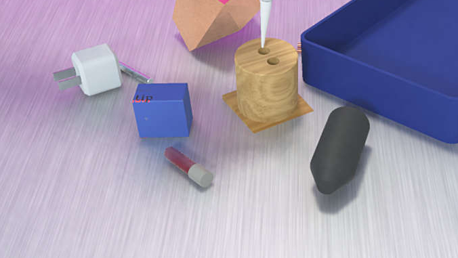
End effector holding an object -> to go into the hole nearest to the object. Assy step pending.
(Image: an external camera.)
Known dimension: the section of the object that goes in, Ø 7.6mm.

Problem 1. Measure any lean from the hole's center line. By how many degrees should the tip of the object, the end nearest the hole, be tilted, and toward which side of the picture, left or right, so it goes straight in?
5° to the right

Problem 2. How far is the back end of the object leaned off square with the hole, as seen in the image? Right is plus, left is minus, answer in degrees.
5°
